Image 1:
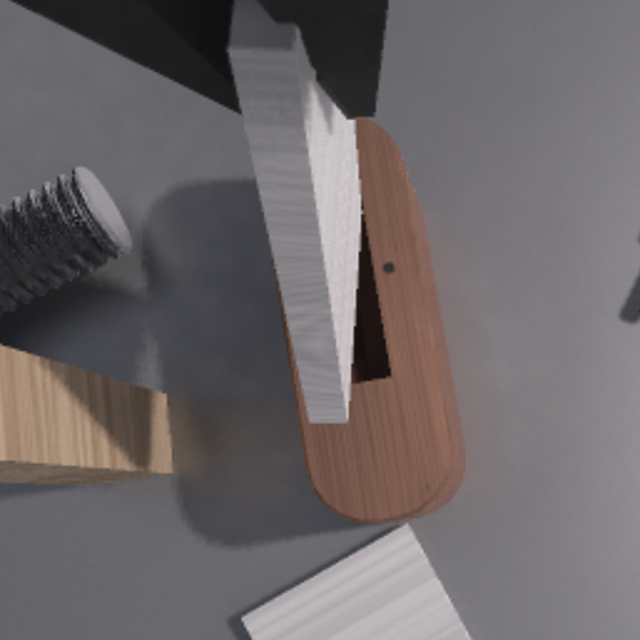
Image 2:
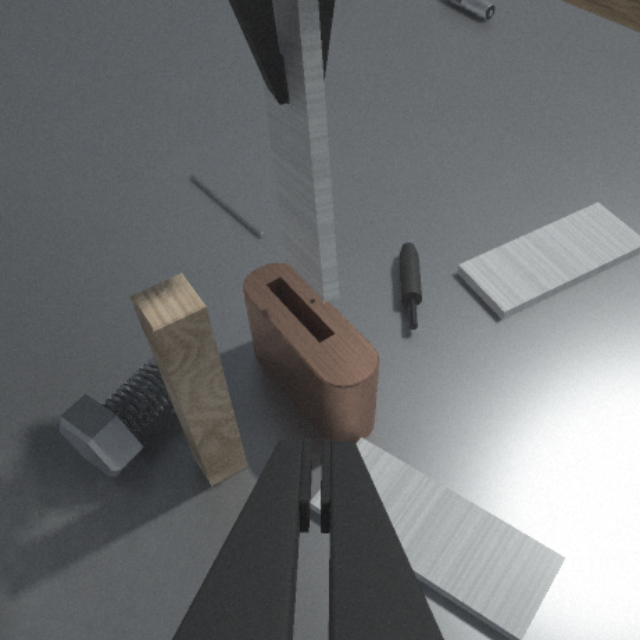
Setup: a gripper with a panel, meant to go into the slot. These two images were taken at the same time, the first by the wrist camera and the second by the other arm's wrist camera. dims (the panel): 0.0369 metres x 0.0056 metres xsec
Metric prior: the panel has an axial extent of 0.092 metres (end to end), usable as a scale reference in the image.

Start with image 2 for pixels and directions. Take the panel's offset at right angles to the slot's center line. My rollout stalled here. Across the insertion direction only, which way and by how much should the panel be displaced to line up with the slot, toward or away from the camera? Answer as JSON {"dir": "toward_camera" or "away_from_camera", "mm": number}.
{"dir": "away_from_camera", "mm": 9.7}

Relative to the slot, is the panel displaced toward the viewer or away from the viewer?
Toward the viewer

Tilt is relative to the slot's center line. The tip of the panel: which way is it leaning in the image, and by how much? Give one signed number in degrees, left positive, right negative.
-2°

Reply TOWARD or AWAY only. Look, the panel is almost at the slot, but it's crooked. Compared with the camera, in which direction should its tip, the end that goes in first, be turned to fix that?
AWAY

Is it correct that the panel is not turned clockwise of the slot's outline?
No

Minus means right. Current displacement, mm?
-5.2 mm

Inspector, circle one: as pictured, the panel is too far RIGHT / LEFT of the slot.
Right

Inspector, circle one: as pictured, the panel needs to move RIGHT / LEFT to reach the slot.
Left
